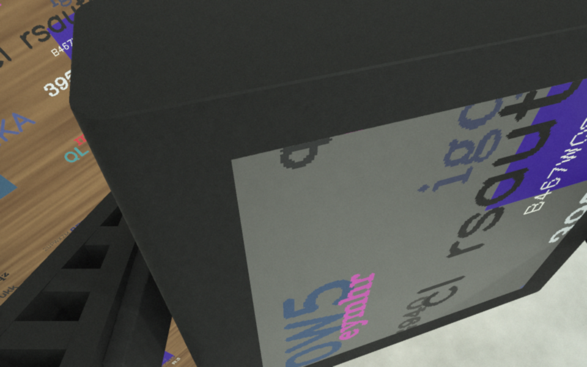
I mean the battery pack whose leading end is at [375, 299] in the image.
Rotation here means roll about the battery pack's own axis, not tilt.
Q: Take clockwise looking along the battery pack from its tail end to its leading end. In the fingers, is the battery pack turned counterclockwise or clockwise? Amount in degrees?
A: counterclockwise, 19.0°

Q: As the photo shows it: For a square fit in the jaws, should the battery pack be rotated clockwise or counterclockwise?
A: clockwise

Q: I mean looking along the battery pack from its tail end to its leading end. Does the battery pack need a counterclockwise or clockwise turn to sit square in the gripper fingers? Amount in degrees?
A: clockwise, 19.0°
